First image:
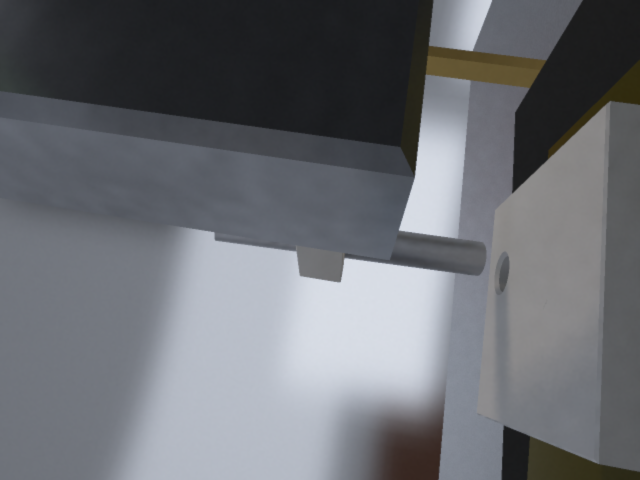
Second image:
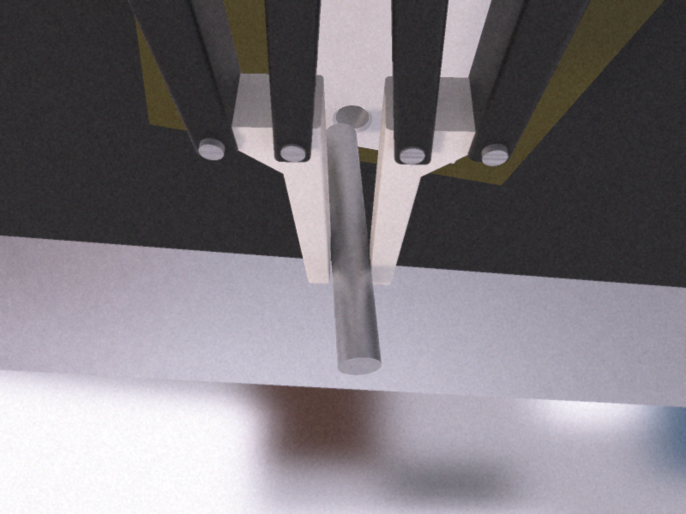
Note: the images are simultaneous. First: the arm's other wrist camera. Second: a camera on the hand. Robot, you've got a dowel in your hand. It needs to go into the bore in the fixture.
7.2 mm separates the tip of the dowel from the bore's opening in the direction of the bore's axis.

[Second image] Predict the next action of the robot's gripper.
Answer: Tilt the dowel's rear end 5 degrees left and 7 degrees away from the camera, pivoting on its tip. Move the dowel 4.0 mm right. Then push it straight in.
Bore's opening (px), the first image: (501, 273)
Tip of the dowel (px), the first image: (478, 258)
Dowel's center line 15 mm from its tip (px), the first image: (434, 252)
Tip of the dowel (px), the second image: (340, 135)
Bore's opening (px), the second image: (352, 119)
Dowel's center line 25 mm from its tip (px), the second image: (344, 189)
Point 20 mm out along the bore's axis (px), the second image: (351, 165)
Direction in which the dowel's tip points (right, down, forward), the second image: [-0.06, -0.82, 0.57]
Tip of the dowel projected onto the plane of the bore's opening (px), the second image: (341, 120)
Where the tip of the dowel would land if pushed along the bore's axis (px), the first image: (501, 262)
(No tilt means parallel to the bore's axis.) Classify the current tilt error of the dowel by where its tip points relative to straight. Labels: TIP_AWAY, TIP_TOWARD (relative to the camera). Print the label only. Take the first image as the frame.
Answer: TIP_AWAY
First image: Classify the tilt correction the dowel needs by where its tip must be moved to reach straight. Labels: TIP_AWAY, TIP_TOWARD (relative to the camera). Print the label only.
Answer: TIP_TOWARD
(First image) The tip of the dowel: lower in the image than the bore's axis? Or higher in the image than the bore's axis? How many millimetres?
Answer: 3.5 mm higher
